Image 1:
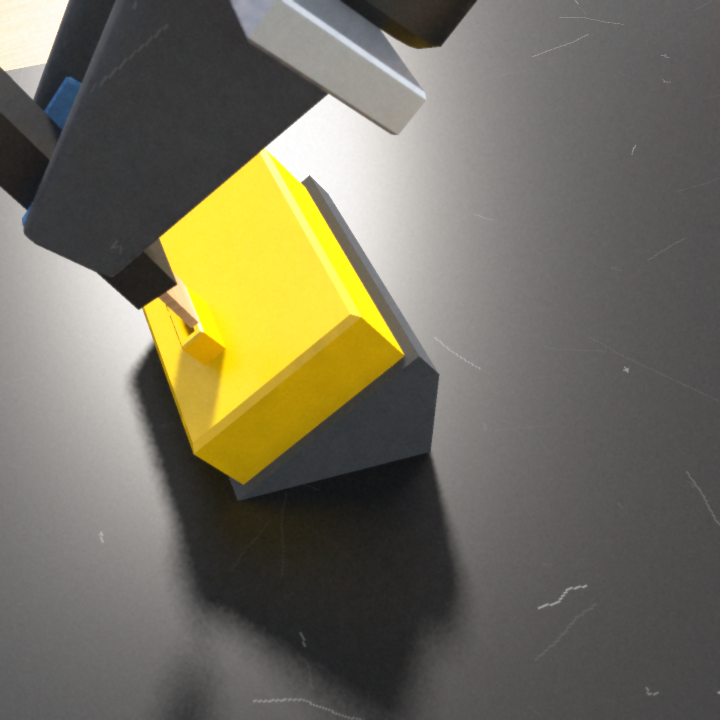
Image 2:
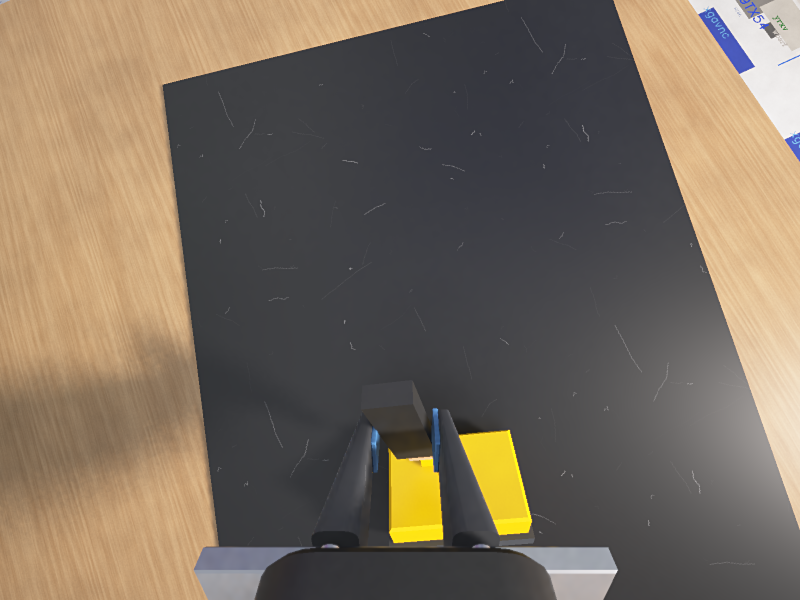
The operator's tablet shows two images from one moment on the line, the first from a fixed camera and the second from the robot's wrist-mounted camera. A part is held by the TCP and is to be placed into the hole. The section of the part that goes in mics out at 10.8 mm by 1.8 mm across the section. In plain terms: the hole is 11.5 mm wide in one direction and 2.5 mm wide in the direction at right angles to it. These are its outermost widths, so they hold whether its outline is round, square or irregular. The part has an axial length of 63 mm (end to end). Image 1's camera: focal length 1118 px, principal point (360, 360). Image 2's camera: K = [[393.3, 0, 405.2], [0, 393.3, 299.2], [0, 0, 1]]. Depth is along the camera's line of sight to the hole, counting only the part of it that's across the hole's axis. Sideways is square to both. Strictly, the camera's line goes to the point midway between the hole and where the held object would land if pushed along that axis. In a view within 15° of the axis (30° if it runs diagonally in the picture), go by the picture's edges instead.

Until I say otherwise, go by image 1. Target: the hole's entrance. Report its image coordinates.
(182, 315)

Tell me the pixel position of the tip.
(187, 305)

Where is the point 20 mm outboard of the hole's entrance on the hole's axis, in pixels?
(107, 260)

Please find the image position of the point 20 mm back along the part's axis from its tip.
(124, 244)

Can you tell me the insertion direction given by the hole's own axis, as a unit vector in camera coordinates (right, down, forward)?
[0.54, 0.46, 0.70]

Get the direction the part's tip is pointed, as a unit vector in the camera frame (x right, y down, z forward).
[0.41, 0.47, 0.78]

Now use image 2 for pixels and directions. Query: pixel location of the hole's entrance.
(436, 452)

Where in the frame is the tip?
(422, 457)

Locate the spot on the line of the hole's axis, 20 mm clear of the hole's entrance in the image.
(433, 430)

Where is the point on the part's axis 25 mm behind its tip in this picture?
(411, 437)

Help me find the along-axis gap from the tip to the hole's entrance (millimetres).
5.7

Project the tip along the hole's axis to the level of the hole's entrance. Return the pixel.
(423, 463)

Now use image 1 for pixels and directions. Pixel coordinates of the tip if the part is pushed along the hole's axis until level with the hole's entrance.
(208, 320)

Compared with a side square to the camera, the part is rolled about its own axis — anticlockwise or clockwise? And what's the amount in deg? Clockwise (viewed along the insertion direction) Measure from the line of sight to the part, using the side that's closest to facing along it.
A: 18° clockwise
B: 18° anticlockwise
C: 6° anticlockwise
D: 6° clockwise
A

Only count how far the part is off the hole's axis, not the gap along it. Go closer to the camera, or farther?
Farther.

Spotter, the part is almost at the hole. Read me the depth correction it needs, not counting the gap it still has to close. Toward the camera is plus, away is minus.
-7.2 mm

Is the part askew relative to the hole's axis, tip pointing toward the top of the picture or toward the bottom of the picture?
down

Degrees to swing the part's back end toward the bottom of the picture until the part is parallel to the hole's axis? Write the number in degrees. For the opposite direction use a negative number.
5

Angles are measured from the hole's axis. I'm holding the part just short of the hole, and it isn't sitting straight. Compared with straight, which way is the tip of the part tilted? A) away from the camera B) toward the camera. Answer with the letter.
A

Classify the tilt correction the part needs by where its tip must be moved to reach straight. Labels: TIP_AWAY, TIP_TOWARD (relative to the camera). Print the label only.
TIP_TOWARD

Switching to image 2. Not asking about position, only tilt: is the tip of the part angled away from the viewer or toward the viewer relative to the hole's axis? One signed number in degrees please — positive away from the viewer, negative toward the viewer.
7
